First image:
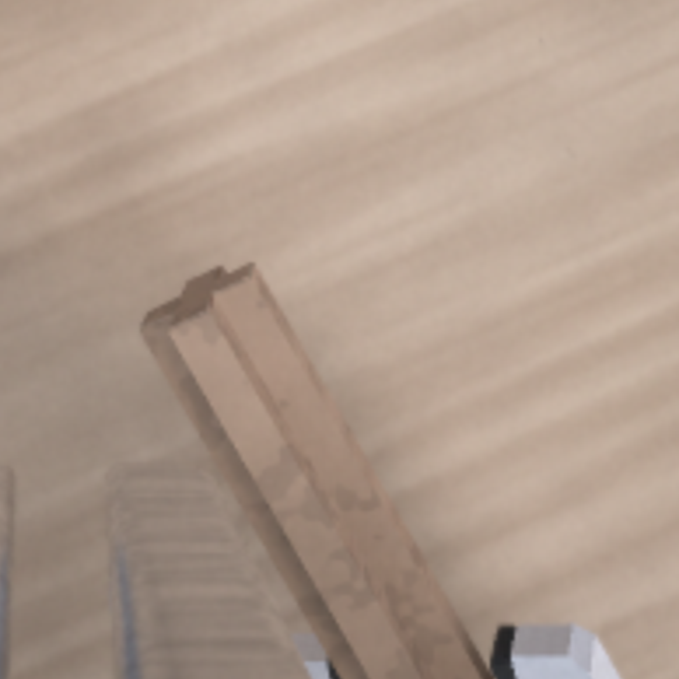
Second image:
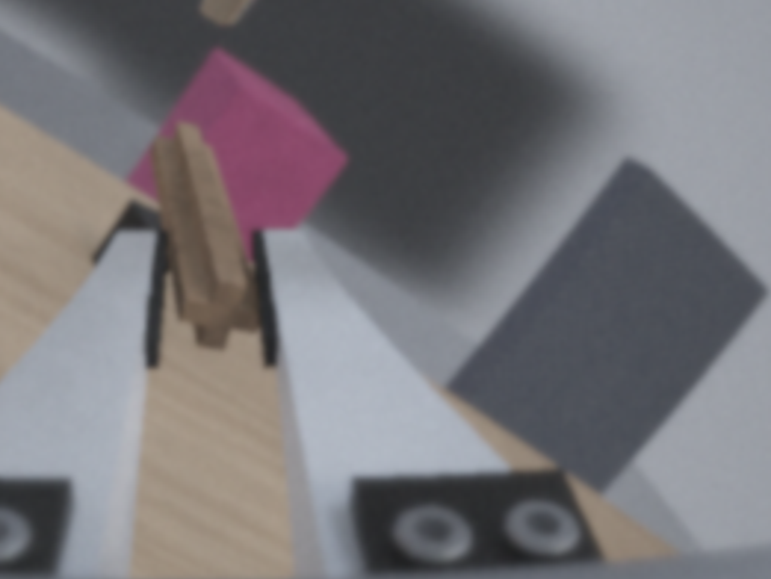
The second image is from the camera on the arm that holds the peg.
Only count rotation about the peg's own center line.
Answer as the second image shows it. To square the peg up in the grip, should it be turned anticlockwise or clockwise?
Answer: Anticlockwise
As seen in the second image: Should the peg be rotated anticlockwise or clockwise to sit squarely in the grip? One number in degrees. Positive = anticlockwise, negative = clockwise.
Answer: +16
